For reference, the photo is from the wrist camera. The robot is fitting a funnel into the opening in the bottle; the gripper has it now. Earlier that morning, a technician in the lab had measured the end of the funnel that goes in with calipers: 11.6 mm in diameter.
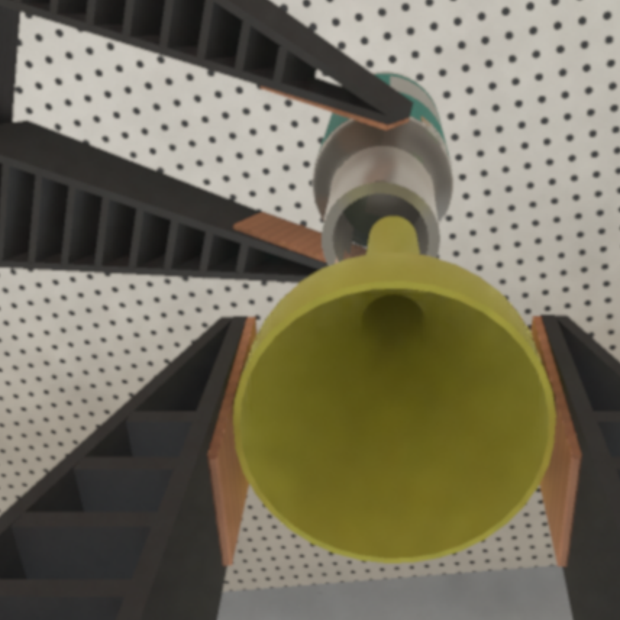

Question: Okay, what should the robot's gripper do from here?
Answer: It's lined up and straight, so push it straight in.
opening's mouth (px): [380, 240]
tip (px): [392, 239]
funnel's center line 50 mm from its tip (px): [393, 342]
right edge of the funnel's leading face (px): [416, 239]
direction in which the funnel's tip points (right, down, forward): [0.02, -0.42, 0.91]
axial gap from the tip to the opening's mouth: 2.5 mm
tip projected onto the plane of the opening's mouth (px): [392, 235]
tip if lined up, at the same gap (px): [380, 244]
